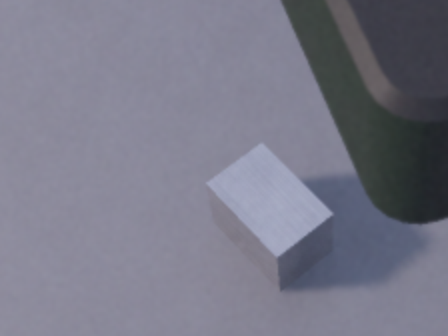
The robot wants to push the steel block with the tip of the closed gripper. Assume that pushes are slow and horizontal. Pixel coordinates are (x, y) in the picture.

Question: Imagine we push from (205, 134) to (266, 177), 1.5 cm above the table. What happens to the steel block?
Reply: It slides, and turns clockwise by about 25° (seen from above).

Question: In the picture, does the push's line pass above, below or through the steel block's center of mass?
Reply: Above it

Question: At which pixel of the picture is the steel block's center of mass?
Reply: (270, 217)
